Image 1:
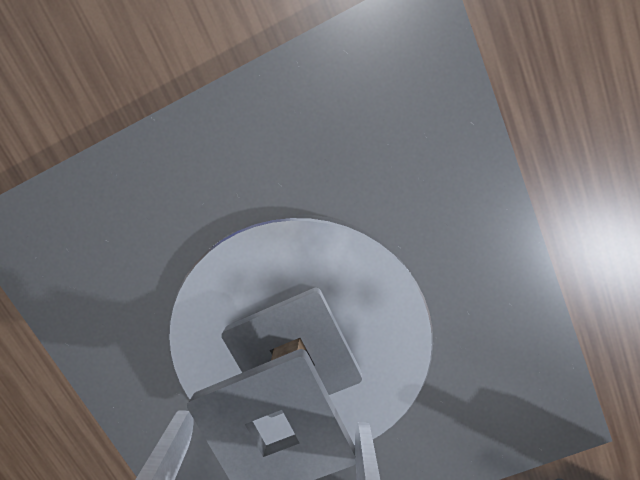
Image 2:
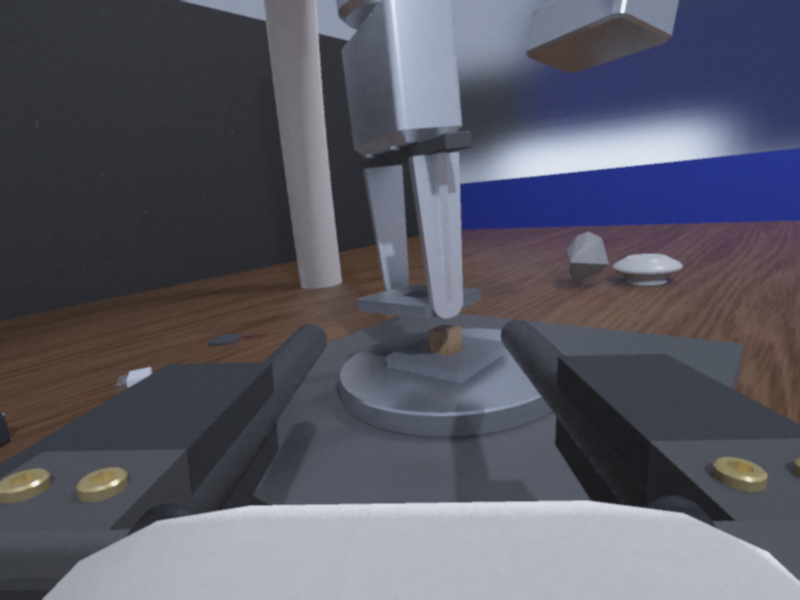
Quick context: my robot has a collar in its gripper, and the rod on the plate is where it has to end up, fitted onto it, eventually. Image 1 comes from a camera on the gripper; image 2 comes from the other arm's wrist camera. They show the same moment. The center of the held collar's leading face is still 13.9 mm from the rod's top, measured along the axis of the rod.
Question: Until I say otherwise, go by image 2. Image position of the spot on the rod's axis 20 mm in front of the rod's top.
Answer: (441, 291)

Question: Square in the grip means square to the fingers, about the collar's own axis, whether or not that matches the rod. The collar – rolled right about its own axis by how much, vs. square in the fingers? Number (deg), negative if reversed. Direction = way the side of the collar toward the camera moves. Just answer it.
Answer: 29

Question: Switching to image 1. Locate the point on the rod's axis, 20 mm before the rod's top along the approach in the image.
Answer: (283, 407)

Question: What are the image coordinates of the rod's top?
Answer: (289, 373)

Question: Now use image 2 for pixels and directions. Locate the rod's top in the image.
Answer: (444, 328)

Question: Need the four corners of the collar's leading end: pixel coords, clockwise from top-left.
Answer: (355, 310), (412, 294), (482, 300), (429, 319)

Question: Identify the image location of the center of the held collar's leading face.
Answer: (419, 305)

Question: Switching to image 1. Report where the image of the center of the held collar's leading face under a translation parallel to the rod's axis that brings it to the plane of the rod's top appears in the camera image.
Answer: (279, 397)

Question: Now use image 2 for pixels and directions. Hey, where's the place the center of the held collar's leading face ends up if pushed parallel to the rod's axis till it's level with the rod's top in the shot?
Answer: (421, 331)

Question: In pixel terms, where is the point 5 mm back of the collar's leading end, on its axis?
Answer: (419, 295)

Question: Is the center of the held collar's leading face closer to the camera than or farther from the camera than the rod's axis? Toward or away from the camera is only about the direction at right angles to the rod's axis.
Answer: closer

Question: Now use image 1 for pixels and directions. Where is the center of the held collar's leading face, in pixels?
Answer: (274, 422)

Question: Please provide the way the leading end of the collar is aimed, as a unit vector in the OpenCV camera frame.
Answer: [0.04, -0.20, 0.98]

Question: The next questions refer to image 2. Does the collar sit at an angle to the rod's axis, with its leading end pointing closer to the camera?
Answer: yes

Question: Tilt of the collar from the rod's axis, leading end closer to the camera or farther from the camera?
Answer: closer

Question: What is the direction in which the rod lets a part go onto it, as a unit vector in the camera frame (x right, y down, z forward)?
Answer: [0.09, 0.97, 0.21]

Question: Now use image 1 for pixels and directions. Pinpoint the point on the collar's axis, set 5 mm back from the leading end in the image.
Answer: (272, 432)
